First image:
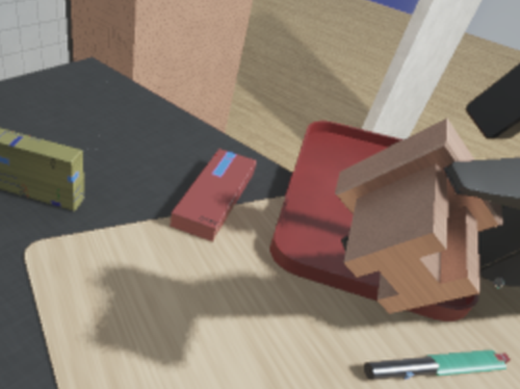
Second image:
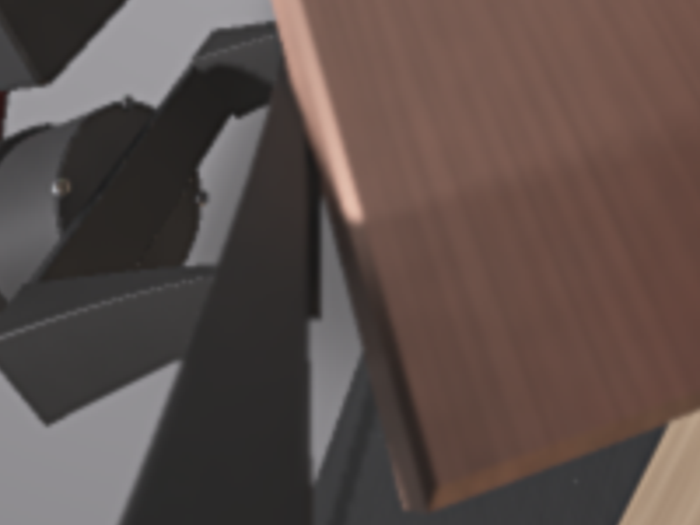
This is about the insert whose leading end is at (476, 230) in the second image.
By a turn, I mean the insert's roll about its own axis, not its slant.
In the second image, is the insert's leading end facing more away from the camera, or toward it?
Away

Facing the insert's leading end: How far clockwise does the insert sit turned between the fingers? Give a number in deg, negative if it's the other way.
14.9
